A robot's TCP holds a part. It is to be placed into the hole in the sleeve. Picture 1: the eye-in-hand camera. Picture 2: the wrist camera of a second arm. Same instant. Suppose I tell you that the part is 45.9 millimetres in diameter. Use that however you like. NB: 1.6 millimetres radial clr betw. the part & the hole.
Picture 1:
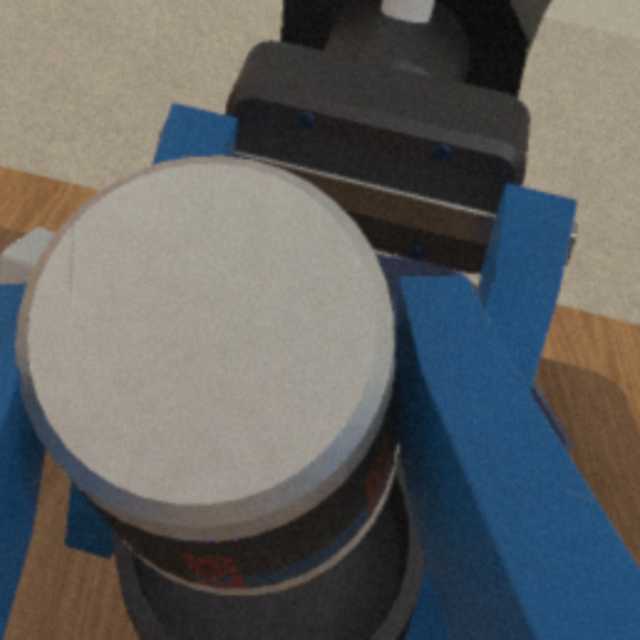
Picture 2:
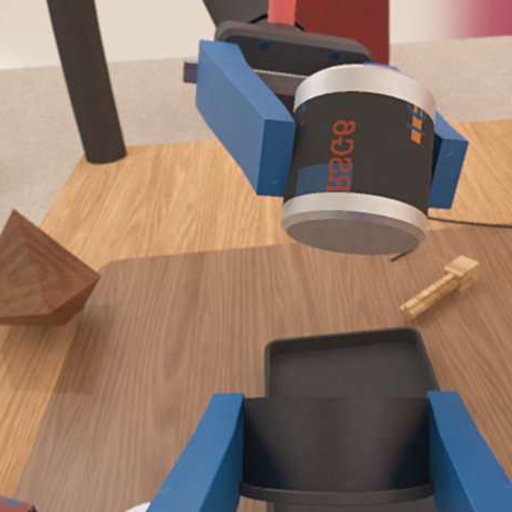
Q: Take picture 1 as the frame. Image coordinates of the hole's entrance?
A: (268, 527)
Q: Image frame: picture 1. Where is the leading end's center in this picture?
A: (241, 432)
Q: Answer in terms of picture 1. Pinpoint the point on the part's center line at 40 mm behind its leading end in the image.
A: (207, 344)
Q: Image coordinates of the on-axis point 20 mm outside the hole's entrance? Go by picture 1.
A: (268, 505)
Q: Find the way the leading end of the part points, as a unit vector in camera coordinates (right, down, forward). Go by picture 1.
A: [0.15, 0.52, 0.84]
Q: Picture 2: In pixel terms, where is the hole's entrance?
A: (336, 398)
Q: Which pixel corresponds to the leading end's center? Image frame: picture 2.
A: (352, 238)
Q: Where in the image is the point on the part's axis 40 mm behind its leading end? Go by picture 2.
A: (363, 120)
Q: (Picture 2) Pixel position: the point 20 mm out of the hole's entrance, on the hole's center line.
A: (336, 332)
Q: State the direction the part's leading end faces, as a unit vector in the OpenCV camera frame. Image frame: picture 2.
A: [-0.10, 0.98, -0.19]
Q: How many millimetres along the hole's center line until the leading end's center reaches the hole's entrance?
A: 49.2 mm
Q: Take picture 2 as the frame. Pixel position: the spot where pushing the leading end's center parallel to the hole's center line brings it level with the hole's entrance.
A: (353, 398)
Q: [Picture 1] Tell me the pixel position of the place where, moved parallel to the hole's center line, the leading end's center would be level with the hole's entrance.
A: (246, 498)
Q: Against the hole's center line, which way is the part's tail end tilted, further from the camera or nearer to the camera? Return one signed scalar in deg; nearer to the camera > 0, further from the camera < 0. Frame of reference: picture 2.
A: 0.6
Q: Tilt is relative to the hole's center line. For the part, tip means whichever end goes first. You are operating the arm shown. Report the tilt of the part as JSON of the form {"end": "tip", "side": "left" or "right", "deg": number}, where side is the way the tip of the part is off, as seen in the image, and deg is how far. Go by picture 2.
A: {"end": "tip", "side": "left", "deg": 5.5}
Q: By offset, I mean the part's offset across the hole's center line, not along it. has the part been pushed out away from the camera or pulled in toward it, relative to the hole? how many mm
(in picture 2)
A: pulled in toward the camera, 3.7 mm
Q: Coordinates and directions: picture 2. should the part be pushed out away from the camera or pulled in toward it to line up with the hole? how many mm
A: pushed out away from the camera, 3.7 mm
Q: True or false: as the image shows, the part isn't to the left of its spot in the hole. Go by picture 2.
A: True
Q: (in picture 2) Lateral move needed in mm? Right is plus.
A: -5.0 mm
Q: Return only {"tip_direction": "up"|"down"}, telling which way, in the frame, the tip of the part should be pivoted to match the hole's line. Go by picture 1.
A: {"tip_direction": "up"}
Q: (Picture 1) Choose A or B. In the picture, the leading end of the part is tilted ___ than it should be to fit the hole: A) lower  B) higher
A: A
